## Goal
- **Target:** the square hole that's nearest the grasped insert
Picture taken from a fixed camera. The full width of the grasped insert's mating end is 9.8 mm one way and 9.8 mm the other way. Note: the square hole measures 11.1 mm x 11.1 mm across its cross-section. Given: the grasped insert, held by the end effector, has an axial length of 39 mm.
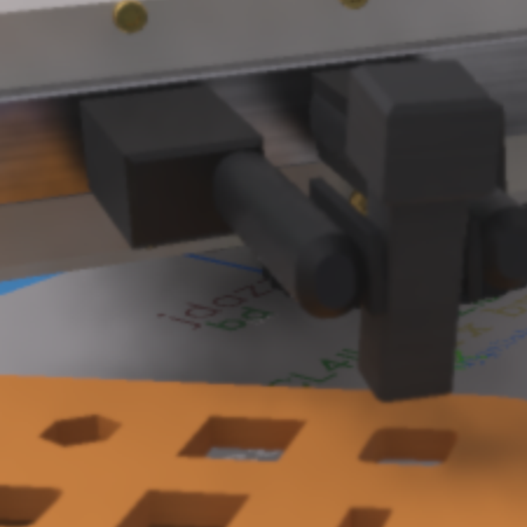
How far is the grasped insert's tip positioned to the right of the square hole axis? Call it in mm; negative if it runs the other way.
0
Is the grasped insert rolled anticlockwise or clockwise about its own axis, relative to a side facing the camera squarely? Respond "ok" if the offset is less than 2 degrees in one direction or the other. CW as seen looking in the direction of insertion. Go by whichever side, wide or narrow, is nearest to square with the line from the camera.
anticlockwise
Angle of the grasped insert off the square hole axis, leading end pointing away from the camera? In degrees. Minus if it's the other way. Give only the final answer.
9.2
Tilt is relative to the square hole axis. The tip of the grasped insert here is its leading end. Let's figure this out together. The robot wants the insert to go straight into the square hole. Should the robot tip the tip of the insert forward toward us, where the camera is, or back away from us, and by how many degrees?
Forward toward us, 9.2 degrees.
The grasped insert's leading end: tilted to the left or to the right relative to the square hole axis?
left
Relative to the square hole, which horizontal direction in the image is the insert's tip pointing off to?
Left
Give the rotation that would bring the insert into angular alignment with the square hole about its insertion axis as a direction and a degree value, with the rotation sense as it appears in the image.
clockwise 32.7 deg
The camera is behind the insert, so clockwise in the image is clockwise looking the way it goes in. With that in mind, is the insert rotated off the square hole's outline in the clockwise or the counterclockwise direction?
It's rotated off in the counterclockwise direction.
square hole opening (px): (409, 446)
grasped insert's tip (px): (404, 378)
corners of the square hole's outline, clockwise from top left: (377, 426), (462, 430), (443, 466), (353, 462)
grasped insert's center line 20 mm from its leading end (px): (415, 232)
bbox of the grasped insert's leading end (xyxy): [354, 354, 455, 404]
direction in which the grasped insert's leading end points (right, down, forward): [-0.10, 0.90, 0.42]
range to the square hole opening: 25.3 cm
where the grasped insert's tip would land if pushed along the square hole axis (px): (408, 448)
